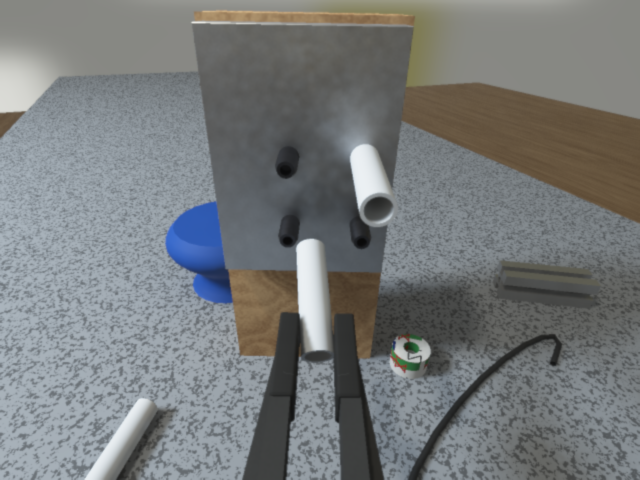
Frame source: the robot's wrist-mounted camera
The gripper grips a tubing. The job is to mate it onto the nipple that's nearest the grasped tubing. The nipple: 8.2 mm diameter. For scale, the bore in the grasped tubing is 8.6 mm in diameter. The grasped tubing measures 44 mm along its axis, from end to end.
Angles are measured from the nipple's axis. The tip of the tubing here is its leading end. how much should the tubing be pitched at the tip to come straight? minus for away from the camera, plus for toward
-20°
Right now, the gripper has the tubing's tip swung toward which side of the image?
Left
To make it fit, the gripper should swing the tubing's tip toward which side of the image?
Right
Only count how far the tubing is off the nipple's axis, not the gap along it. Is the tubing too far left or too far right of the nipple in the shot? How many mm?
Right, 9.2 mm
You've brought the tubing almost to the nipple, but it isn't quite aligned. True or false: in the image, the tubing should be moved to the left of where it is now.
True
